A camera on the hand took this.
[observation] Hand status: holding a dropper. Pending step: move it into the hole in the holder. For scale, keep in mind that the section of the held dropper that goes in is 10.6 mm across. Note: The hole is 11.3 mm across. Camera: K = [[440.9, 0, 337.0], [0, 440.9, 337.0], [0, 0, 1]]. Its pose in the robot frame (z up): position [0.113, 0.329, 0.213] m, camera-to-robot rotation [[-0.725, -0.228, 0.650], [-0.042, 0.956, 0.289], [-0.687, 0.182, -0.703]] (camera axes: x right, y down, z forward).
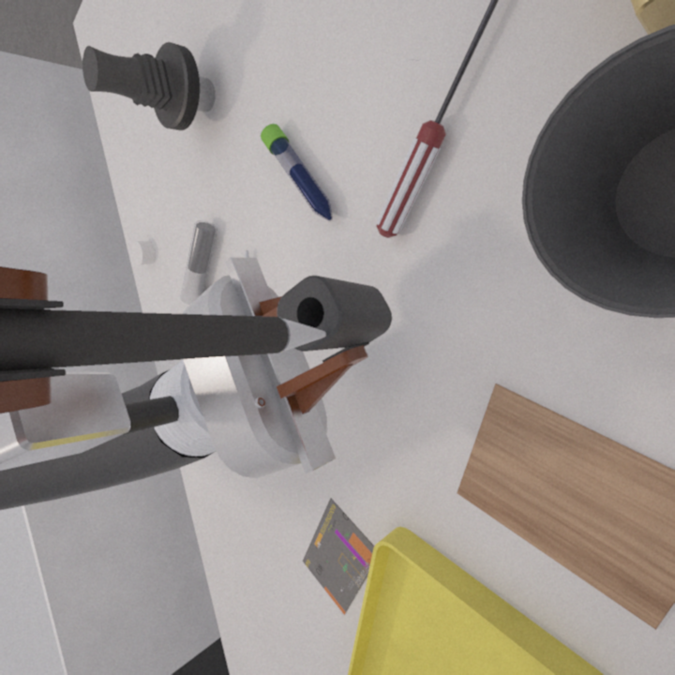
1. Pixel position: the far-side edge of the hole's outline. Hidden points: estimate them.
(296, 313)

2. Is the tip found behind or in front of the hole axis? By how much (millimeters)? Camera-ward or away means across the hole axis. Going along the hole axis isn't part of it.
in front, 5.5 mm

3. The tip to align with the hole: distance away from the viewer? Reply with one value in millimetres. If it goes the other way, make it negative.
5.5

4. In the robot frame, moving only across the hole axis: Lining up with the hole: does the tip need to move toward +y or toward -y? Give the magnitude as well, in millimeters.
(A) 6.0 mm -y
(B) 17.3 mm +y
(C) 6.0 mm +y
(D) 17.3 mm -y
A

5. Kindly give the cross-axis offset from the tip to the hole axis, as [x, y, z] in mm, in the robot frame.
[6.7, -6.0, 0.2]

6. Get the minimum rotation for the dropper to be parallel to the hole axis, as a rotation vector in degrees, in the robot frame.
[1, -7, -1]

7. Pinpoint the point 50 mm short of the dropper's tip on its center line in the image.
(199, 336)

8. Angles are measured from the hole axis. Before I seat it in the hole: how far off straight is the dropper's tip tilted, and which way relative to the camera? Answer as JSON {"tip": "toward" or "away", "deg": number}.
{"tip": "toward", "deg": 7}

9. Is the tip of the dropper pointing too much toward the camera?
Yes

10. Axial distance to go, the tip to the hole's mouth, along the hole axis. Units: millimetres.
0.3 mm

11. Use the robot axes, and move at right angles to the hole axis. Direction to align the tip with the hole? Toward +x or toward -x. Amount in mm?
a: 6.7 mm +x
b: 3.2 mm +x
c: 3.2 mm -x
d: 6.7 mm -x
a

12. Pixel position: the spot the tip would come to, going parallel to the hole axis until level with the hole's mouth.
(323, 334)

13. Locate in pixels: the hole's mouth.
(310, 313)

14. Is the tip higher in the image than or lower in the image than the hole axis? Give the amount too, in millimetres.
lower, 7.1 mm

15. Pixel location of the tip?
(323, 334)

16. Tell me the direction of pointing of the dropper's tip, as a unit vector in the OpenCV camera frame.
[0.59, -0.02, 0.81]
